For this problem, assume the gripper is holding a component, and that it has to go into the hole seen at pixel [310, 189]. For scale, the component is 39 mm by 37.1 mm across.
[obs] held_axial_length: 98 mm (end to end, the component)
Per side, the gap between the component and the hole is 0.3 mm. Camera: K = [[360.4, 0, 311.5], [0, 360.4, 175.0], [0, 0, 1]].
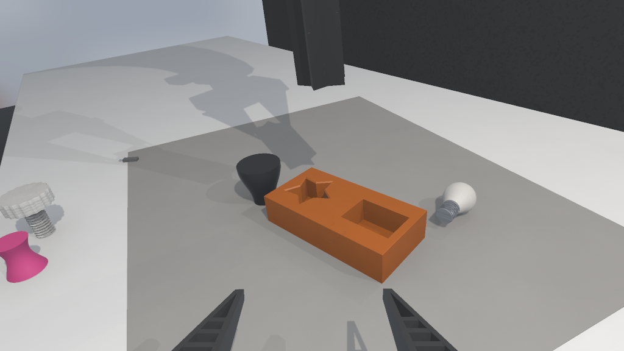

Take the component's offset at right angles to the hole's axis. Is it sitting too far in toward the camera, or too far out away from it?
Too far out away from it

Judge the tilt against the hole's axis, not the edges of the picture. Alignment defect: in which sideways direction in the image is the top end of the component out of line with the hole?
Left

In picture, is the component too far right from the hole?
Yes

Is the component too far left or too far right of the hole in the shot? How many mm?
Right, 18.7 mm

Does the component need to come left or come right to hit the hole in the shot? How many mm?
Left, 18.7 mm
